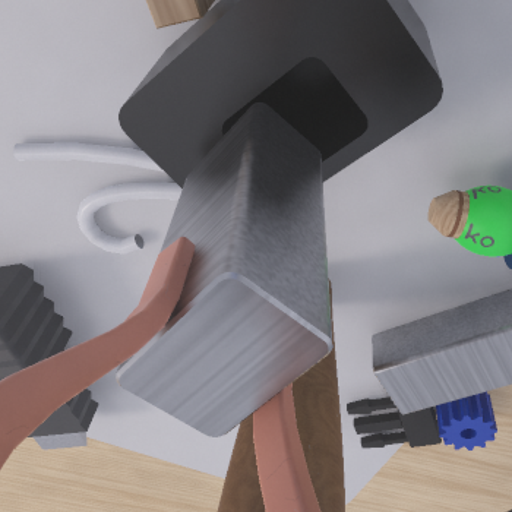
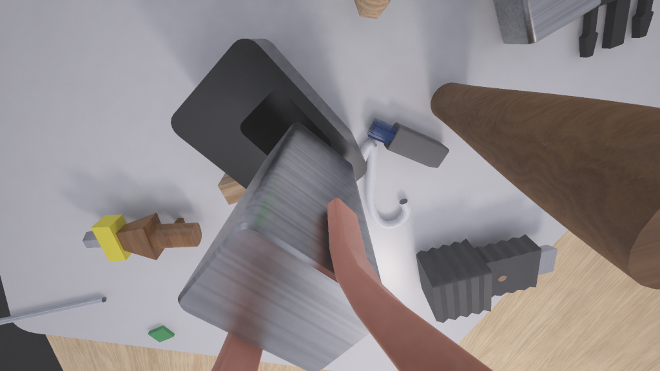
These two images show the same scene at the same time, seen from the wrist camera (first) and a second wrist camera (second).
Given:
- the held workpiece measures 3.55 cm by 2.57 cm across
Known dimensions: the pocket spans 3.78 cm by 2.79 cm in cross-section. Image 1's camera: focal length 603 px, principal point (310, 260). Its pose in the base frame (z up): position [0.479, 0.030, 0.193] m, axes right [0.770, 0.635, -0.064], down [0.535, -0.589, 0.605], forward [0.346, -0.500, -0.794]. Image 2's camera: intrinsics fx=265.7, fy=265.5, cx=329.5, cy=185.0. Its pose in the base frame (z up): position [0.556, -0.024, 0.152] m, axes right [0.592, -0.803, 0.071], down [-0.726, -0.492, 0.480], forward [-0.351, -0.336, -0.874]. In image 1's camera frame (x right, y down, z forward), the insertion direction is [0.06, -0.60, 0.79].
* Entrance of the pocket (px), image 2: (286, 136)
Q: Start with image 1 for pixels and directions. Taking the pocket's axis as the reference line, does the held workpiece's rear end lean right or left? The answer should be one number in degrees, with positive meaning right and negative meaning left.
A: +3
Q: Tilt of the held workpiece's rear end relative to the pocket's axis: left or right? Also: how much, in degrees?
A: Right, 3 deg
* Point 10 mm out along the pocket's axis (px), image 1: (291, 142)
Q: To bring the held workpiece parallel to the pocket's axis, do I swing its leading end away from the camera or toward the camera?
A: Toward
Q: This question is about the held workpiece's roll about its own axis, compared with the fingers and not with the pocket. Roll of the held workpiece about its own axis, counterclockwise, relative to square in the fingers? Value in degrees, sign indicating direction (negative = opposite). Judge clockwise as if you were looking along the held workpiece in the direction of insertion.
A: +6
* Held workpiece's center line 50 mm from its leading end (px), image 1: (237, 264)
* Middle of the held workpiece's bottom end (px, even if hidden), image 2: (309, 164)
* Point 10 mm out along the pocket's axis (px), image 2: (285, 144)
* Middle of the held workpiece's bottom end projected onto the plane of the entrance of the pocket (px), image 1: (256, 156)
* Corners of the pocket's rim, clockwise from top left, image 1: (215, 128), (314, 50), (374, 126), (276, 193)
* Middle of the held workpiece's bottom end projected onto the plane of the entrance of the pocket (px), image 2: (309, 157)
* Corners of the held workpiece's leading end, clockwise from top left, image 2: (296, 121), (353, 167), (321, 201), (265, 160)
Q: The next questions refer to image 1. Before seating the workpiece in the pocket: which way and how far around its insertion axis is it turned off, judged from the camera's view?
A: counterclockwise 8°
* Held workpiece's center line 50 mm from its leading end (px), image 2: (300, 220)
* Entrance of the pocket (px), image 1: (294, 127)
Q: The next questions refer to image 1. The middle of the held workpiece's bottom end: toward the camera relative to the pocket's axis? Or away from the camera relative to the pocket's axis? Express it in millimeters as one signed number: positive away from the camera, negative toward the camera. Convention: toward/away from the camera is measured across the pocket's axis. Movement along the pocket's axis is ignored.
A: +13
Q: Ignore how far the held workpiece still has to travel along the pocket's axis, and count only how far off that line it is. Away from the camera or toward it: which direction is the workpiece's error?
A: Away from the camera.
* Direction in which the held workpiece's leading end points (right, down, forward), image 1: [-0.01, -0.56, 0.83]
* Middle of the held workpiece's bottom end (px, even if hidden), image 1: (253, 168)
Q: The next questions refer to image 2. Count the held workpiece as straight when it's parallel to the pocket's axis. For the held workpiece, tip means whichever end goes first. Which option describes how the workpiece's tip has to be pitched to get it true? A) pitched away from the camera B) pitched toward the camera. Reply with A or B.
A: B
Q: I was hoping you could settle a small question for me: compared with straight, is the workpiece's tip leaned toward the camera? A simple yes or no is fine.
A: No
